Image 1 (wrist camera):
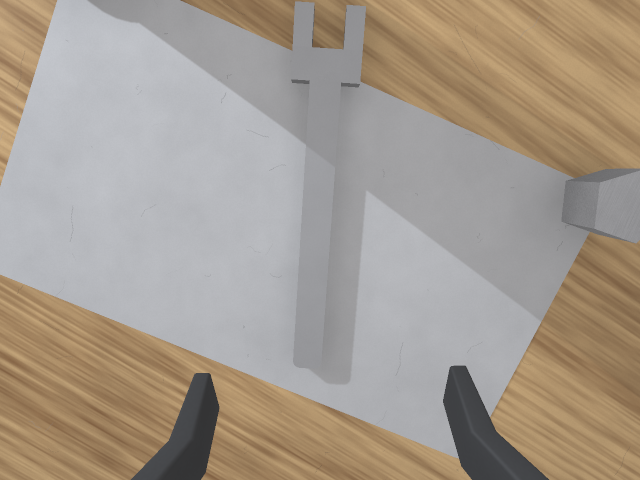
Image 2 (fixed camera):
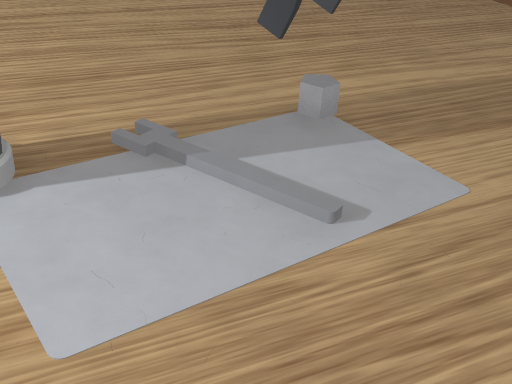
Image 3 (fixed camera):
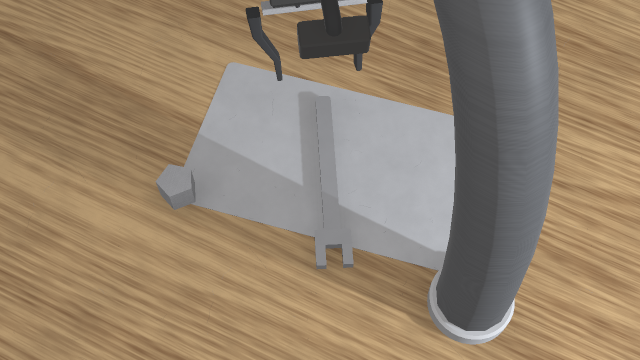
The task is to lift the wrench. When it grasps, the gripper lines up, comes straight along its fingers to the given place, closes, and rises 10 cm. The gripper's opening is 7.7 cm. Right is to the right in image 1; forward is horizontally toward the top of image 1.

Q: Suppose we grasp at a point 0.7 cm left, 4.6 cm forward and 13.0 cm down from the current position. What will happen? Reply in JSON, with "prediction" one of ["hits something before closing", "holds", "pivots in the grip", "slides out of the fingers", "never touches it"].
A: {"prediction": "holds"}
